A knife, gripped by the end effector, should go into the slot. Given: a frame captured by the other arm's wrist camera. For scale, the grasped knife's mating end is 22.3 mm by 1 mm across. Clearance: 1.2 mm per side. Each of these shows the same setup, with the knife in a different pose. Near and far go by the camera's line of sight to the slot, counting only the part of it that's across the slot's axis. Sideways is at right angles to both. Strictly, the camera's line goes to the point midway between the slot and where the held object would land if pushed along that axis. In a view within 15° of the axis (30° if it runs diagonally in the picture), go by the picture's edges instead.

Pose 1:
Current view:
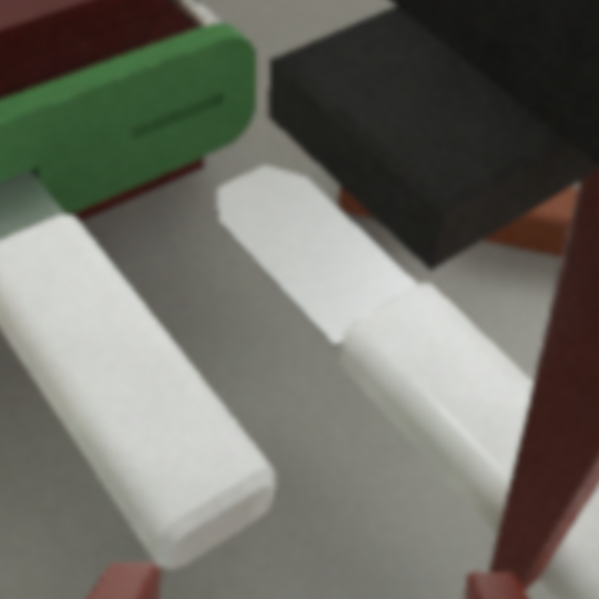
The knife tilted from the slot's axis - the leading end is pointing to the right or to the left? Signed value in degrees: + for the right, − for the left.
-1
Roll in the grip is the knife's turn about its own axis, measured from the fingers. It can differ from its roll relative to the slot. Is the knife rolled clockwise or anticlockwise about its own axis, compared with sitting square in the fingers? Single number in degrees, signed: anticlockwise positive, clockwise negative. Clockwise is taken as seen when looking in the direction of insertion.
0
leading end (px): (241, 177)
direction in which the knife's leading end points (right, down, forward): [-0.63, -0.59, 0.50]

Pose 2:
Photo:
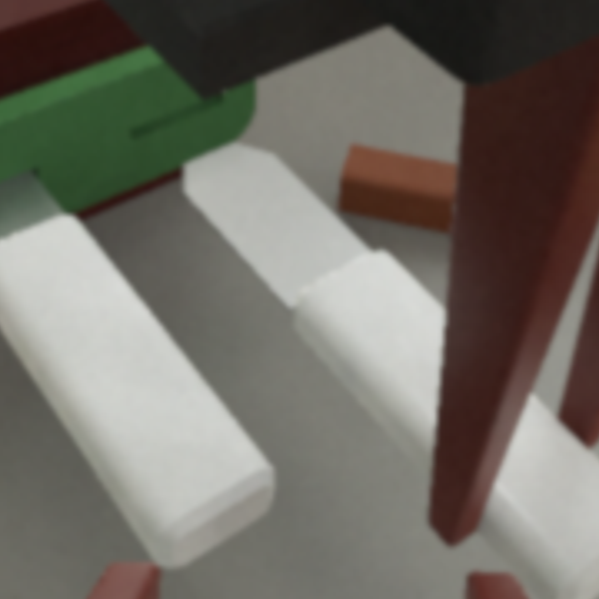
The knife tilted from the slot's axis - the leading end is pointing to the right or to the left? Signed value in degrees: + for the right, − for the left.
0
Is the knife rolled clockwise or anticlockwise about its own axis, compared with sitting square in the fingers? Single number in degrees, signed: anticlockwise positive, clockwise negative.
0
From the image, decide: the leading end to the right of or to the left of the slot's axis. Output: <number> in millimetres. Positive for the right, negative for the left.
-1
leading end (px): (209, 154)
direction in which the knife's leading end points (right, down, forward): [-0.61, -0.57, 0.54]

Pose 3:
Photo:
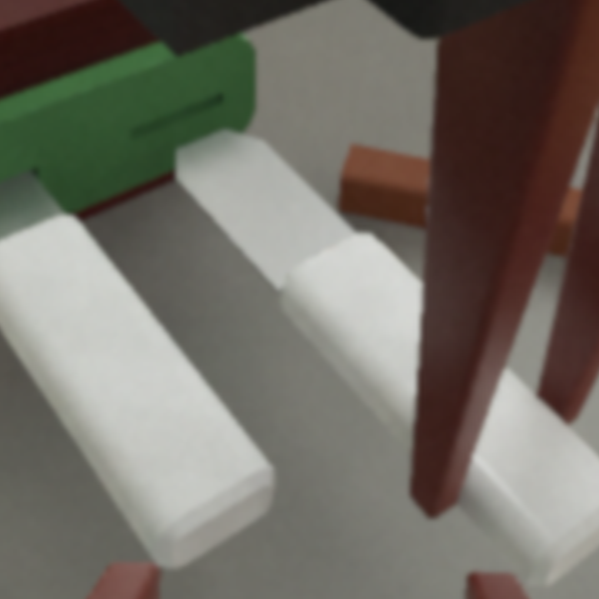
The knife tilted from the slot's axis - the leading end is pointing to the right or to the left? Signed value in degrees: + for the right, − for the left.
0
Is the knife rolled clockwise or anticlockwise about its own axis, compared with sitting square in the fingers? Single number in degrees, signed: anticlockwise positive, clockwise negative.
0
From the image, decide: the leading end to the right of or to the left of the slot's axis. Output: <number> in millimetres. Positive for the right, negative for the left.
0
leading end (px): (201, 140)
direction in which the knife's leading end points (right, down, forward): [-0.61, -0.58, 0.54]

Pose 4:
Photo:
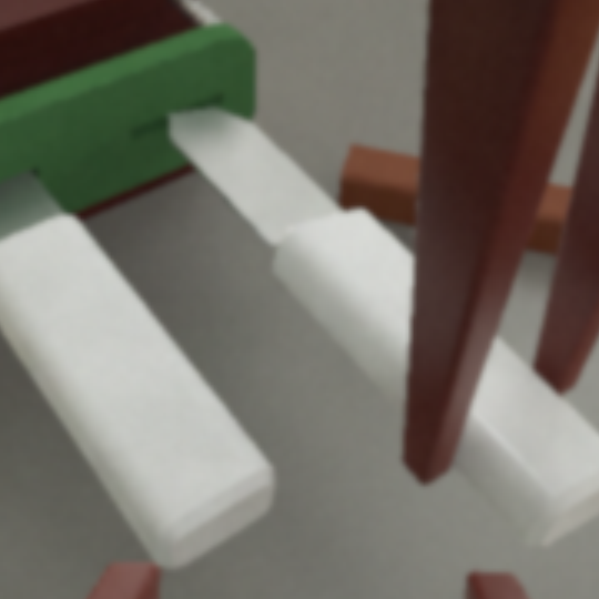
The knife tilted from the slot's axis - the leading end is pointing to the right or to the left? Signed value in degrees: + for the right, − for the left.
0
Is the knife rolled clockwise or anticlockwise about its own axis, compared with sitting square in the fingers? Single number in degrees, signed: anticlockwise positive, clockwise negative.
-18
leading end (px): (192, 111)
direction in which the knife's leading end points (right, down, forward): [-0.61, -0.57, 0.54]

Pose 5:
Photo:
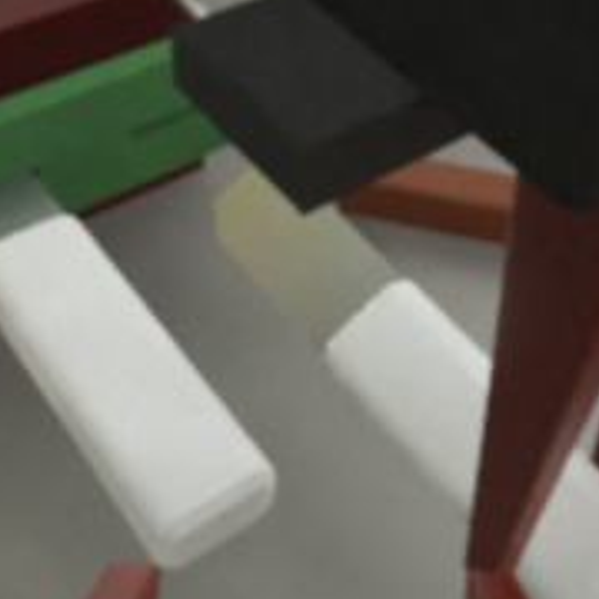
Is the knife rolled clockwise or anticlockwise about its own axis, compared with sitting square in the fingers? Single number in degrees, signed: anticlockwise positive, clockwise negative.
30
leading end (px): (235, 181)
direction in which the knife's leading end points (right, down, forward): [-0.62, -0.59, 0.52]

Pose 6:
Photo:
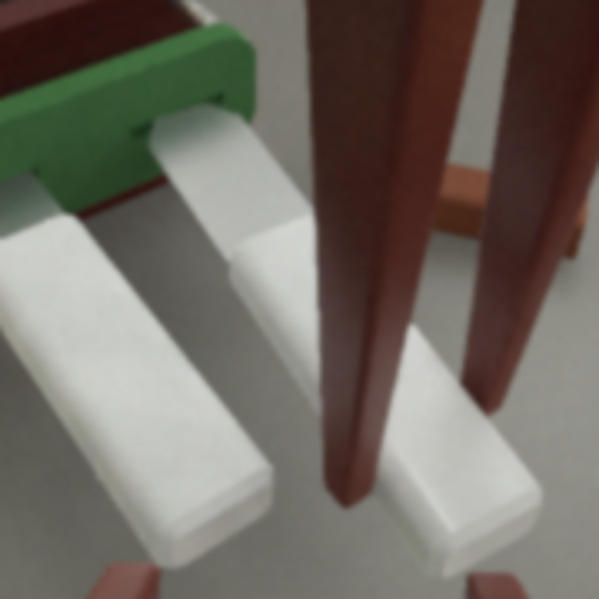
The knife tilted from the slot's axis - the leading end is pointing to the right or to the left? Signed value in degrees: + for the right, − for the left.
6
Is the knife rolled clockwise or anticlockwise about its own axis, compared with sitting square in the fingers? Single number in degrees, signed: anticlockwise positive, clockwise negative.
0
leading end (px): (180, 111)
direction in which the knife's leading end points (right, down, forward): [-0.52, -0.62, 0.59]

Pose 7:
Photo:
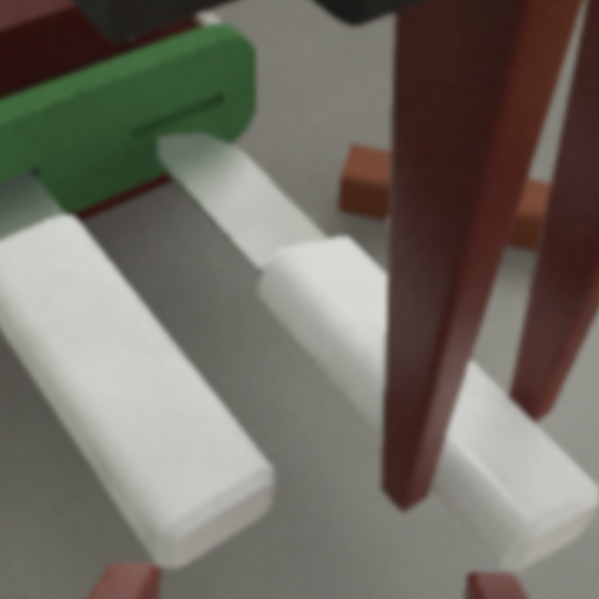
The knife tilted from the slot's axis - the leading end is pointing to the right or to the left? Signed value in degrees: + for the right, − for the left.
0
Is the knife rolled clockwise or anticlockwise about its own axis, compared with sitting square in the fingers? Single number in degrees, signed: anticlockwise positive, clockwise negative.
-21
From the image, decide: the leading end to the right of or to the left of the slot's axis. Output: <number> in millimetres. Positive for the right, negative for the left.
-3
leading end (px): (181, 135)
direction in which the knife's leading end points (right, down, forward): [-0.61, -0.58, 0.54]

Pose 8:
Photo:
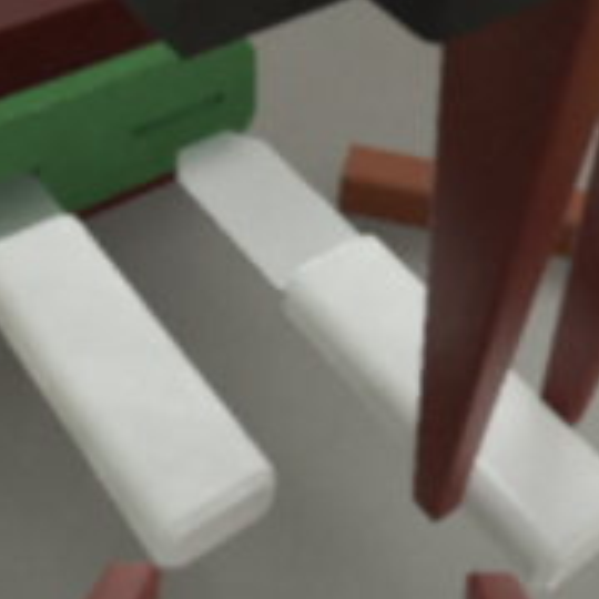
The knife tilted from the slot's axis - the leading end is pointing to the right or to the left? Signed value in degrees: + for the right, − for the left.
0
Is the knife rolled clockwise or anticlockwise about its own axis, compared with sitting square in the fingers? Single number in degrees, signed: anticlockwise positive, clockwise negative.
0
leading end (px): (202, 141)
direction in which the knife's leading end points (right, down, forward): [-0.61, -0.58, 0.54]
